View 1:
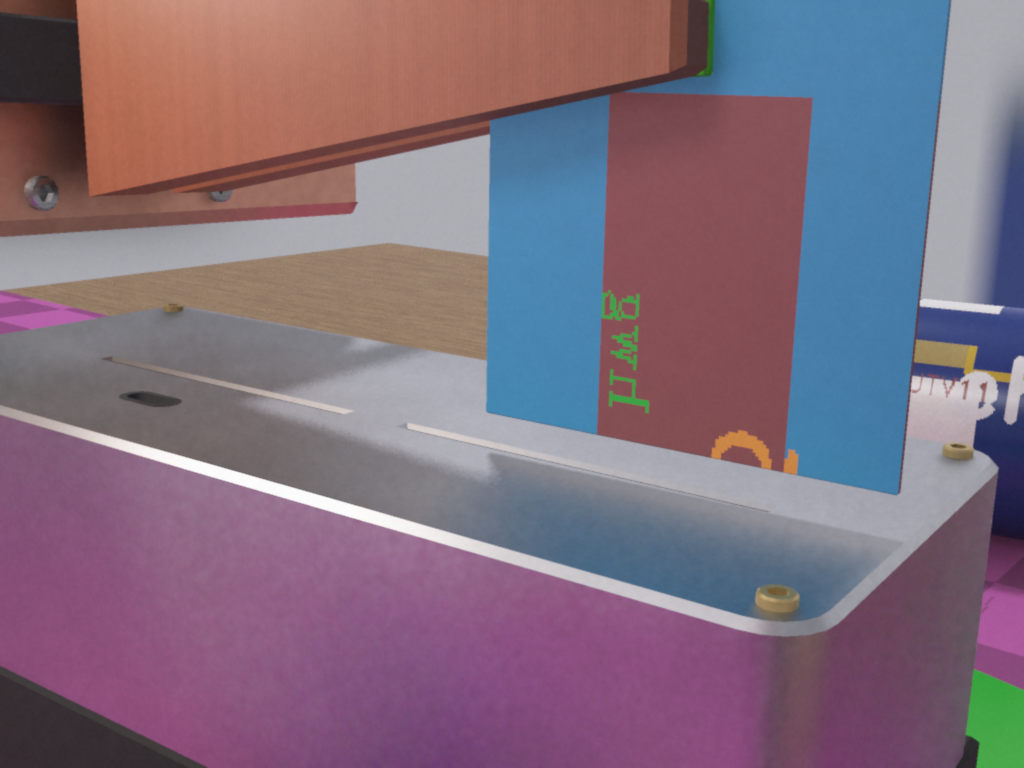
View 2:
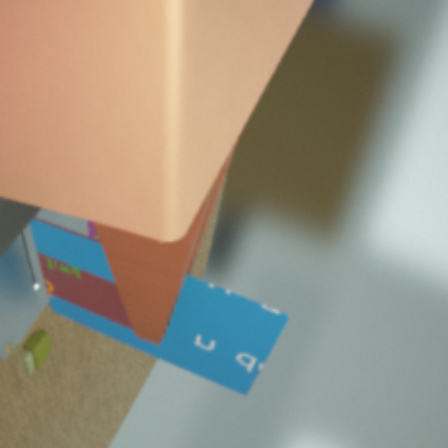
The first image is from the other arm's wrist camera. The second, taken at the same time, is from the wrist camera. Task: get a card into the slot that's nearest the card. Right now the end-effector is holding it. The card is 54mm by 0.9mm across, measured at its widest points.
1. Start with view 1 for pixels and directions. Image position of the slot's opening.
(568, 462)
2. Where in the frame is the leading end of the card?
(673, 449)
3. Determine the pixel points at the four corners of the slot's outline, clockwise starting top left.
(407, 427), (413, 425), (762, 504), (757, 507)
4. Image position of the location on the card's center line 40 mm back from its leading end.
(691, 108)
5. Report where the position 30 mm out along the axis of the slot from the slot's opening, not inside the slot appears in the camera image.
(576, 227)
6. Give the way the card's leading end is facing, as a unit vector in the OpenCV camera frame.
[-0.02, 0.97, 0.25]
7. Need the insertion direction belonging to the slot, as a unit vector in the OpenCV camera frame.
[-0.02, 0.97, 0.24]
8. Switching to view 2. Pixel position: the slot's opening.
(24, 237)
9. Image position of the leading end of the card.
(41, 269)
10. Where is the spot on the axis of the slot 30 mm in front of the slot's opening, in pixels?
(98, 265)
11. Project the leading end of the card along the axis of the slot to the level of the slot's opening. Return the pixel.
(31, 264)
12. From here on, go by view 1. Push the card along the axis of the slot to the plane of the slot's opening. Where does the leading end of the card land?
(671, 485)
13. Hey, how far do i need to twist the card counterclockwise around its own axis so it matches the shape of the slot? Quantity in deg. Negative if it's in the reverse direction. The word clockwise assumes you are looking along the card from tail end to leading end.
-1.7
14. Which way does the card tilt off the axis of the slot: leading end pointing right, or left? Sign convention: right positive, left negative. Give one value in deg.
0.1
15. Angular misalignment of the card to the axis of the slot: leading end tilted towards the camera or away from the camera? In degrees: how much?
away, 0.6°
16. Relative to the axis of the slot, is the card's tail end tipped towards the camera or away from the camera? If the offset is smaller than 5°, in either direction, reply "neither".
neither
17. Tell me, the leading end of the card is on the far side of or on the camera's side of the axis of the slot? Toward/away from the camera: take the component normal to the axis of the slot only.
camera's side
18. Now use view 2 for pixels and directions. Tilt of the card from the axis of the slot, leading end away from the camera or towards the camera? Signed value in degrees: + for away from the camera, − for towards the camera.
0.1
